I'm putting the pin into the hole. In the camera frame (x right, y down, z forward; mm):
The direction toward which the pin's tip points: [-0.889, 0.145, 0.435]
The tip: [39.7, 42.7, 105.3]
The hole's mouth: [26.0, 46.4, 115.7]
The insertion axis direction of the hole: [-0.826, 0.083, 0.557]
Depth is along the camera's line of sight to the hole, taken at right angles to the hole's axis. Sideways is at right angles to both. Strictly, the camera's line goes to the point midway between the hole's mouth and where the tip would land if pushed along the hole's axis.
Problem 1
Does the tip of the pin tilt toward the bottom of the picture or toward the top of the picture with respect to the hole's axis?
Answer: Down
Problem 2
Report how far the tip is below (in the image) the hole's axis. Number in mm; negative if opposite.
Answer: -2
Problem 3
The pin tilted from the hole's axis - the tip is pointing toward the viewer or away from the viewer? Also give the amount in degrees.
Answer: Toward, 6°
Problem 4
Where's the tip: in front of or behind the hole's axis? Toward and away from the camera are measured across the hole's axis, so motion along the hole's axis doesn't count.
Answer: In front
